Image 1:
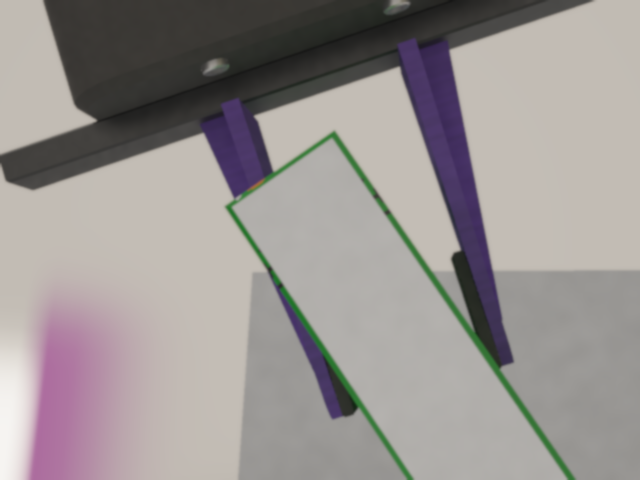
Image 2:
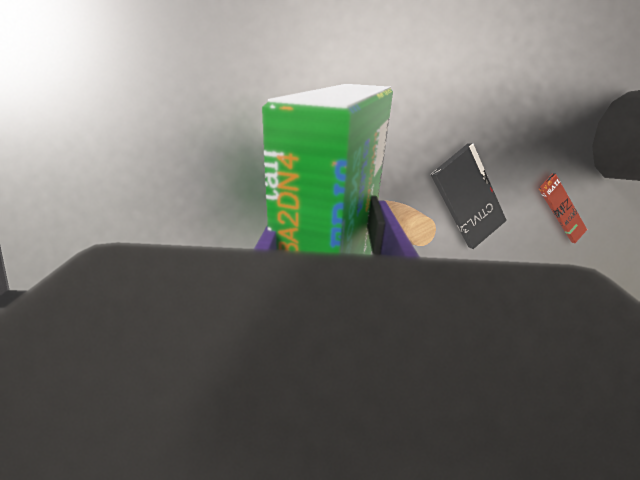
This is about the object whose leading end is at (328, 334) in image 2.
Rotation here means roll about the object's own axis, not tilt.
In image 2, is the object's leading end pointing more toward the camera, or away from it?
Away

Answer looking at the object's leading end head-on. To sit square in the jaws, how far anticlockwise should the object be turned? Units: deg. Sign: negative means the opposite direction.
-16

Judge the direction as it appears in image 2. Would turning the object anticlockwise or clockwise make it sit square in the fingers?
Anticlockwise

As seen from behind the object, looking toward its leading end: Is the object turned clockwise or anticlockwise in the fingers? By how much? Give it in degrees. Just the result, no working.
Clockwise, 16°

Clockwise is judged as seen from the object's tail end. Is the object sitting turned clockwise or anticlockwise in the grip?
Clockwise
